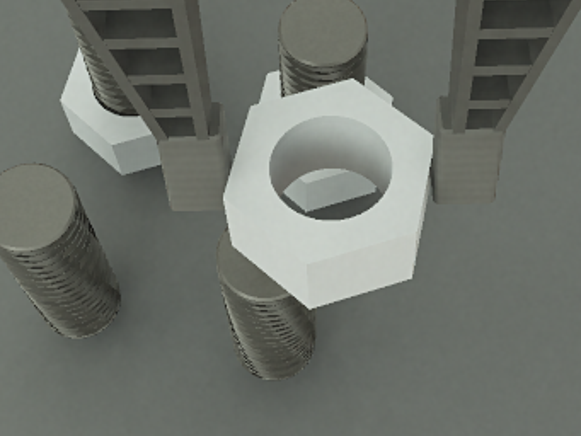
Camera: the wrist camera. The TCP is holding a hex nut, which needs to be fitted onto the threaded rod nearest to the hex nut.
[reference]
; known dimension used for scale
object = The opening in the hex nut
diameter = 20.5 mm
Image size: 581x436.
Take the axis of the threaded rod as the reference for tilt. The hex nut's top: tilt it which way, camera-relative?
Toward the camera.
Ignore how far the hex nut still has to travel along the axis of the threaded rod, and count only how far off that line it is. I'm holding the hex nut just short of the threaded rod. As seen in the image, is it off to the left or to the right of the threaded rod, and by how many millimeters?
To the right, 13 mm
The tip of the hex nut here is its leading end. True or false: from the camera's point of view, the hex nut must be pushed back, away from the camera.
True
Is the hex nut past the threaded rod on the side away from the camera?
No
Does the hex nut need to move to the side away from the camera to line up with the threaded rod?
Yes
